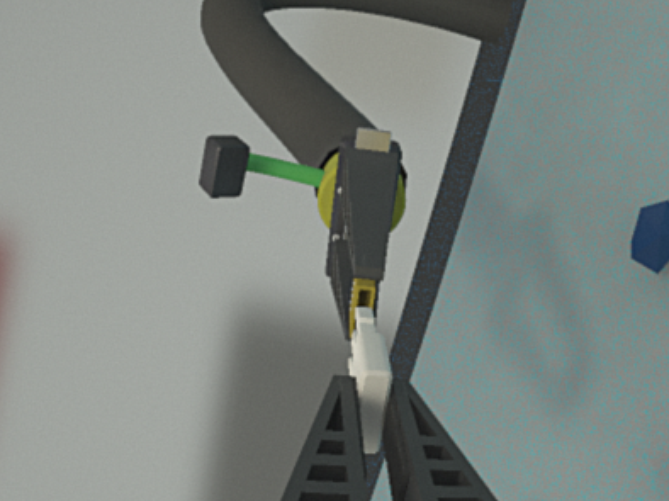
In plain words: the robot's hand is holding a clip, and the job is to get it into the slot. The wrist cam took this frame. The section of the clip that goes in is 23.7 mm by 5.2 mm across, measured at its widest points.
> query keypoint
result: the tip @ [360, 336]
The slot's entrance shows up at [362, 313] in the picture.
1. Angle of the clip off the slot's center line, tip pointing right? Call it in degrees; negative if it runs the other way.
-3
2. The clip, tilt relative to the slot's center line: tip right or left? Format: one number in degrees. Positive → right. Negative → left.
-3
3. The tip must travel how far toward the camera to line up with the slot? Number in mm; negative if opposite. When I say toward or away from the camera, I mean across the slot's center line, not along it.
-27.2
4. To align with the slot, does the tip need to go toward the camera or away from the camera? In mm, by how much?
Away, 27.2 mm
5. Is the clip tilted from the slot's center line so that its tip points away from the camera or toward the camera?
Away
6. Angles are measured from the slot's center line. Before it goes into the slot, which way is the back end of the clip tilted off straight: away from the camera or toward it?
The back end is tilted 2° toward the camera.
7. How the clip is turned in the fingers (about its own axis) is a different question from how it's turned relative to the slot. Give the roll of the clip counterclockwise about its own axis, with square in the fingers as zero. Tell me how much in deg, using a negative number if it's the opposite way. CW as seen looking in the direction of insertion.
0
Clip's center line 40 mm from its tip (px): [369, 406]
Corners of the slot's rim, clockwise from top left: [359, 288], [371, 290], [364, 336], [352, 335]
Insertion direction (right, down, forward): [-0.02, -0.59, 0.81]
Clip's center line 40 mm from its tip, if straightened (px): [361, 410]
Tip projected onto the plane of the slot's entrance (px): [359, 258]
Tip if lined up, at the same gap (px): [363, 401]
